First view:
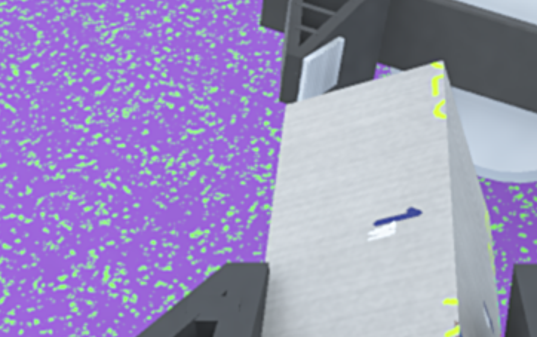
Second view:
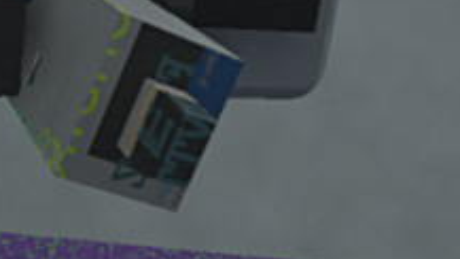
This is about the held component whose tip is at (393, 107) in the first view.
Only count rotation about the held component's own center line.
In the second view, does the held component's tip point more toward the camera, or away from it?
toward

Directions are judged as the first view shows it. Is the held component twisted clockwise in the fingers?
no

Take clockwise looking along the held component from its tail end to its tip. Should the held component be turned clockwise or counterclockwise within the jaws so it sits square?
clockwise

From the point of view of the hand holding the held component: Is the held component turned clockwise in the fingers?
no

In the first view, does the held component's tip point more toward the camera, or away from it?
away

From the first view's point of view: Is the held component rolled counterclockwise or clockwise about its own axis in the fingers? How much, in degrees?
counterclockwise, 17.7°
